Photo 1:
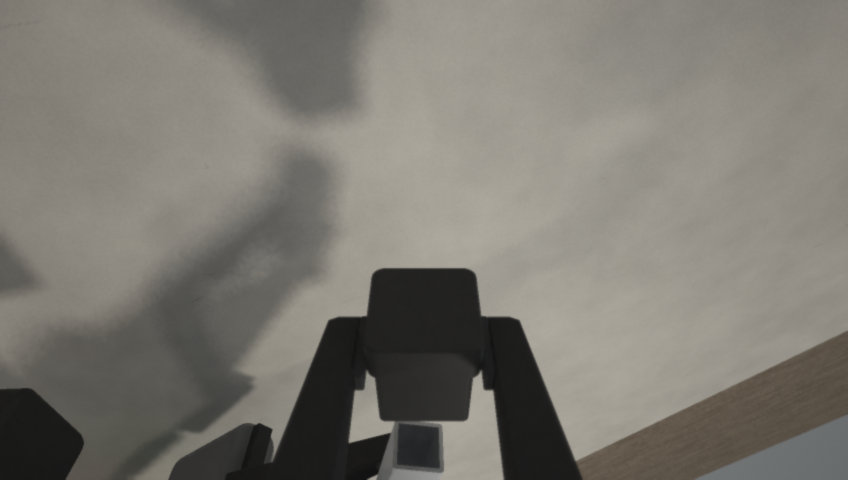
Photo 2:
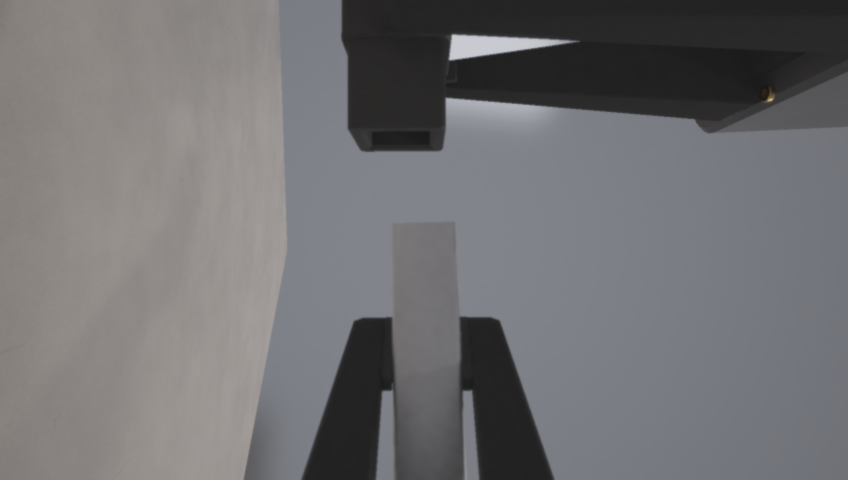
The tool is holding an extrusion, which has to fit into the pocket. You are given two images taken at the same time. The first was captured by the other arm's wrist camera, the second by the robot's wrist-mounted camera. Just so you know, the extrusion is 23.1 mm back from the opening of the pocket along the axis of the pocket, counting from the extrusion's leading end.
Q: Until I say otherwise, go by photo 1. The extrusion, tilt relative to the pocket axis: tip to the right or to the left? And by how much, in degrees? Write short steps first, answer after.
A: Tip at (418, 445)
20 mm back along its center line: (406, 475)
If it were straight, that would be at (419, 474)
The difference has a component of 12.7 px to the left
At about 3.1 px/mm, that's 12.7 / 3.1 = 4.1 mm
Its back end leans asin(4.1 / 20) = 12° that way, so its tip points to the right
=> 12 degrees right

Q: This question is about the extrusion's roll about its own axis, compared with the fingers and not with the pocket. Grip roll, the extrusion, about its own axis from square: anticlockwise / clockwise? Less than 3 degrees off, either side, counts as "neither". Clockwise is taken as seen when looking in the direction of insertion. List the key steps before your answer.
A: Across its tip, its midline runs from (393, 442) to (443, 447)
Square in the fingers, that would run from (393, 442) to (443, 447)
So it's rolled about 0°
=> neither

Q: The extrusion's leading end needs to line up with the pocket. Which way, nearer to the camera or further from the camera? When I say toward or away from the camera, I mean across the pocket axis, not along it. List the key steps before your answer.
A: Photo 1: tip at (418, 445), pocket at (424, 382)
Photo 2: tip at (423, 231), pocket at (399, 141)
Let g be the gap along the axis, d the offset away from photo 1's camera, and s the offset to the right in photo 1
s ≈ -1.7 mm
In photo 1 it looks 17.7 mm out along the axis: 0.54 g - 0.84 d - 0.01 s = 17.7
In photo 2 it looks 21.8 mm out along the axis: 0.97 g + 0.01 d + 0.26 s = 21.8
Solving: g = 23.0 mm, d = -6.3 mm
=> further

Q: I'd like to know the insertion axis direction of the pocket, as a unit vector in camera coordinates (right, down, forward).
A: [0.00, -0.77, -0.64]

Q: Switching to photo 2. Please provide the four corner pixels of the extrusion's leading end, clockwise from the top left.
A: (391, 223), (455, 221), (452, 238), (395, 239)

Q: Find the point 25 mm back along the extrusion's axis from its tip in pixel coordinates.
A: (426, 333)

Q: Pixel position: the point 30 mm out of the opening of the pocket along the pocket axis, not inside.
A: (399, 259)

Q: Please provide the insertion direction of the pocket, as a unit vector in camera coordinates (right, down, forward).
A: [-0.01, -1.00, 0.05]

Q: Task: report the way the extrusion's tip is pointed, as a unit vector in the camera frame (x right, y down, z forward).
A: [-0.02, -0.97, 0.25]

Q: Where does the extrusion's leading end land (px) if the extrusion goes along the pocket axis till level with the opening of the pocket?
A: (423, 139)

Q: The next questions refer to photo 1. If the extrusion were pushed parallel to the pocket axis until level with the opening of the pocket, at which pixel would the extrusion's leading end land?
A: (417, 403)
